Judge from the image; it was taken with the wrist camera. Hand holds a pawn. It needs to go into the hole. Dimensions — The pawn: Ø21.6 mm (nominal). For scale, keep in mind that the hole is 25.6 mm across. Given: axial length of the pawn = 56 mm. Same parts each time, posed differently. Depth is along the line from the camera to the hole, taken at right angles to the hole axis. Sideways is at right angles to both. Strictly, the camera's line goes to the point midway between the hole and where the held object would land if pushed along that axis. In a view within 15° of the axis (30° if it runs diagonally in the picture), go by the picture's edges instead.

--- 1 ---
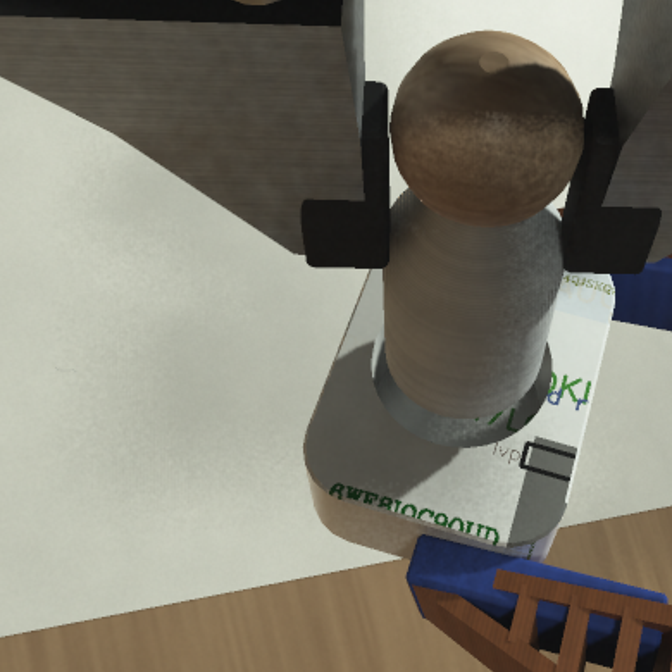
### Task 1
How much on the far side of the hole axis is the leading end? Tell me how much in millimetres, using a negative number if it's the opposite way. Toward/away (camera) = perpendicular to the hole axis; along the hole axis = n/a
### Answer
0

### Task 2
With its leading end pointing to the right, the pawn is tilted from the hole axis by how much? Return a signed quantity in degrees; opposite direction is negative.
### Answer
0

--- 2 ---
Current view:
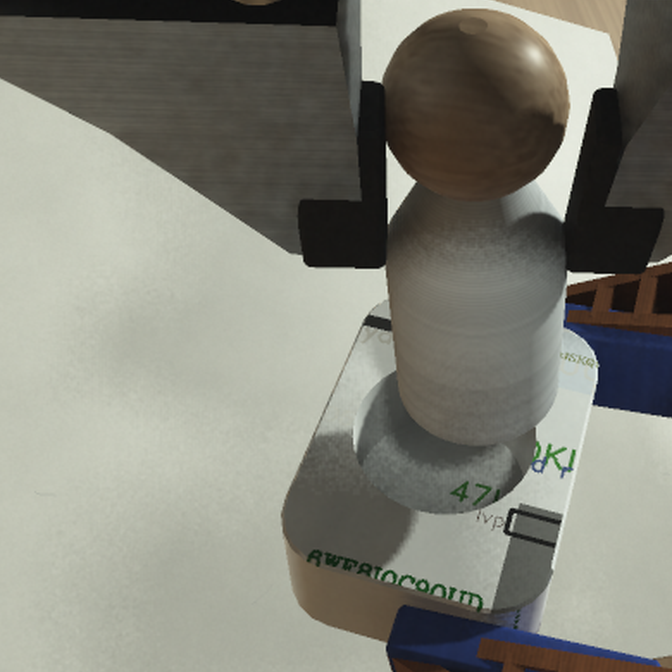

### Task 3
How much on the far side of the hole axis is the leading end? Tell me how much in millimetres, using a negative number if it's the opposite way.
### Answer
3

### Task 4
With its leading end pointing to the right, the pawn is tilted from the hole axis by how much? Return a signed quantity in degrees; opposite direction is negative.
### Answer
4

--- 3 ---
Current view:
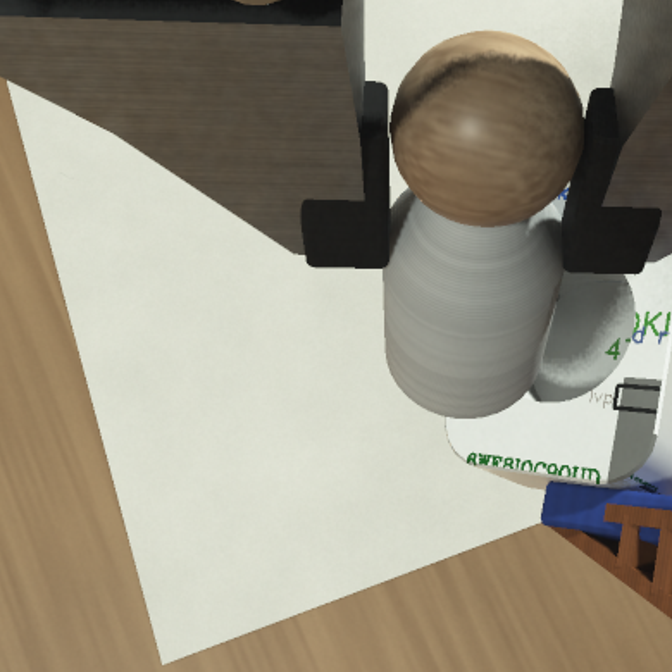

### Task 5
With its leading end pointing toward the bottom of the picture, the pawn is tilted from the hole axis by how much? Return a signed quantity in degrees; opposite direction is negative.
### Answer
27

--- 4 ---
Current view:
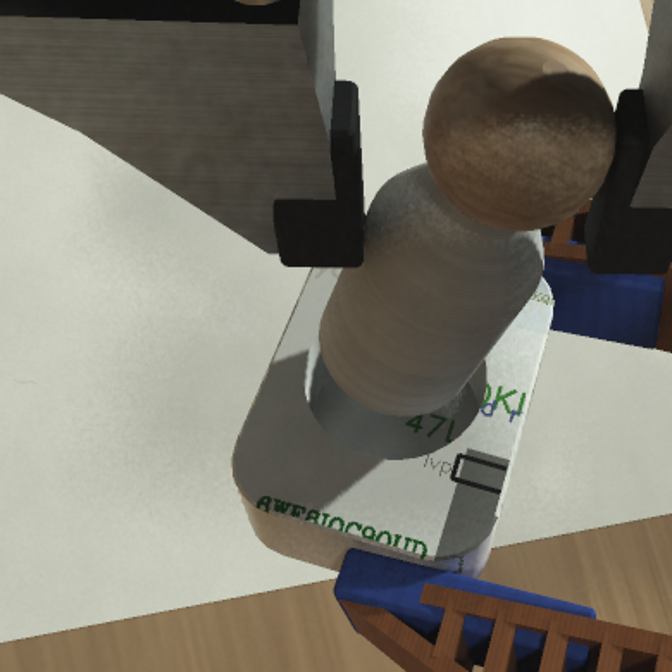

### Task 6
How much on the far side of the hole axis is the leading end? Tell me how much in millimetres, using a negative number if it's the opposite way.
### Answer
2

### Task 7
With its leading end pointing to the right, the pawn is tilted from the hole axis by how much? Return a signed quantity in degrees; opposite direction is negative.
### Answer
-16

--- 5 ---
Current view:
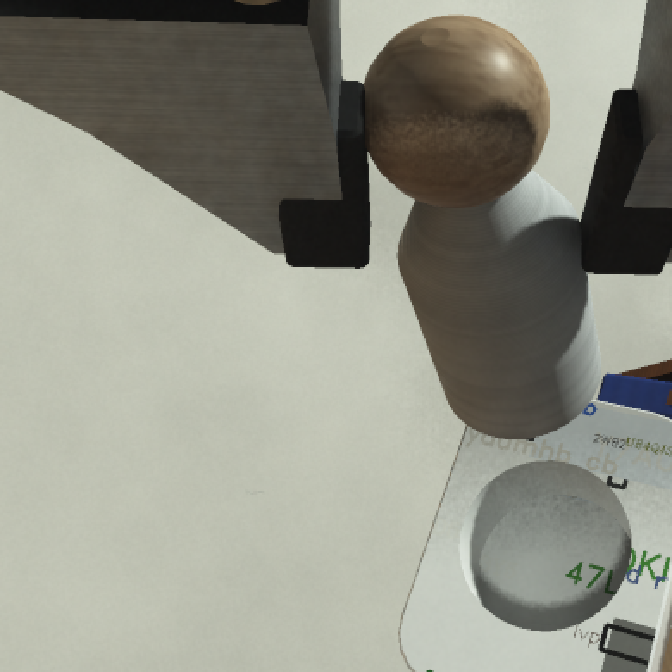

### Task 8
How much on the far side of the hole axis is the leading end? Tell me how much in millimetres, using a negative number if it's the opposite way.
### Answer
14

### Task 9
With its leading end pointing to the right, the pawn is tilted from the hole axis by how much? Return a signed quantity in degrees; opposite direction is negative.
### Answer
-3

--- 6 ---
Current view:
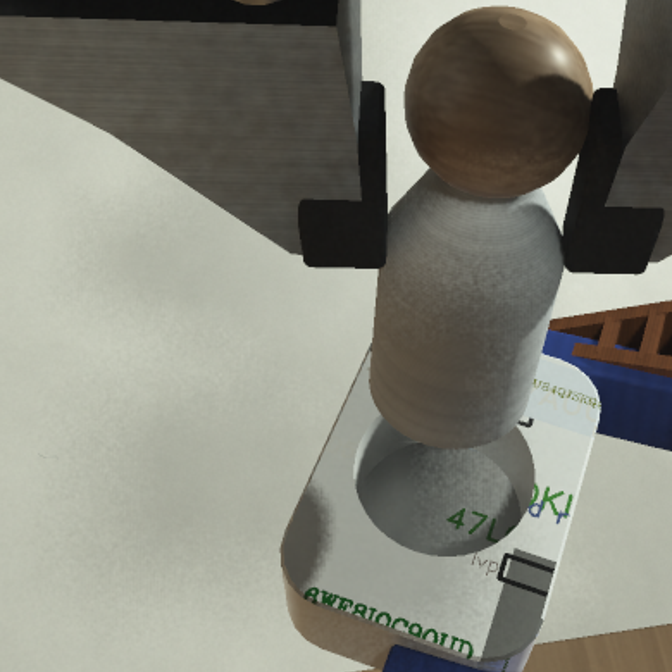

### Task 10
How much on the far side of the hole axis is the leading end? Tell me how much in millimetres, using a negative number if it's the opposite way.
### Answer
6

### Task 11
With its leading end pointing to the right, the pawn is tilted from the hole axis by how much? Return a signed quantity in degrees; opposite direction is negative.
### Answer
-1

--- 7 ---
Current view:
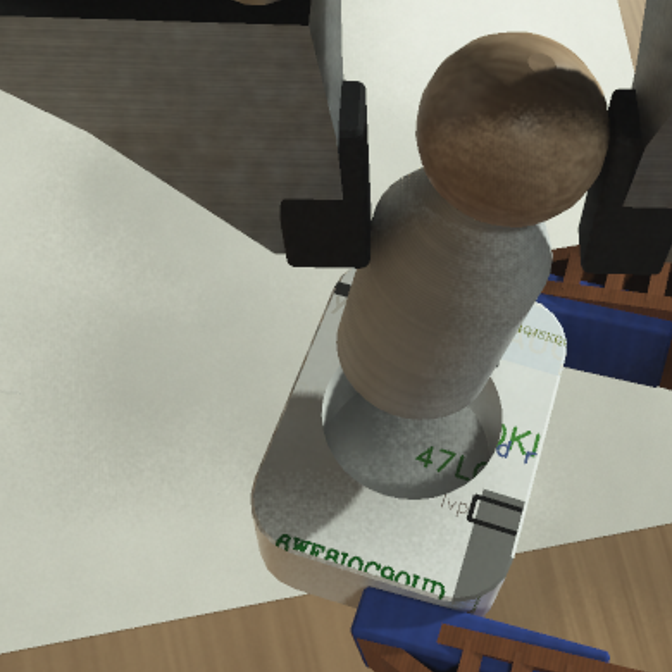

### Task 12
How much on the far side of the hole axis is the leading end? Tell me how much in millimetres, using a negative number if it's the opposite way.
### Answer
5

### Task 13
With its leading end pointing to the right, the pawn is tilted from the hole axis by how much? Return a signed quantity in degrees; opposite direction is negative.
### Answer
-8

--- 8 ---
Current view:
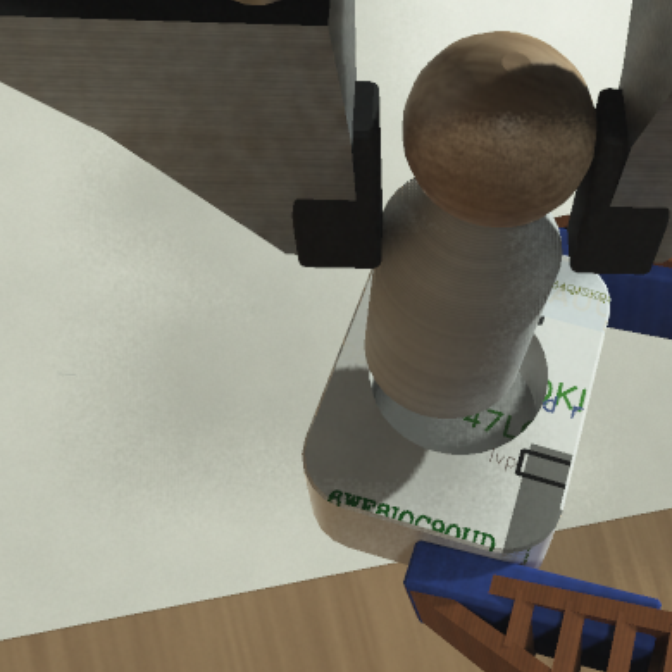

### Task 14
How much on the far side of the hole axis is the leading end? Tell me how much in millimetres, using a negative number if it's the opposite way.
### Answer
0

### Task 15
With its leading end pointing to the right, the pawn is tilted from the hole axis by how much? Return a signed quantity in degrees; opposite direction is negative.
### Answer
-5
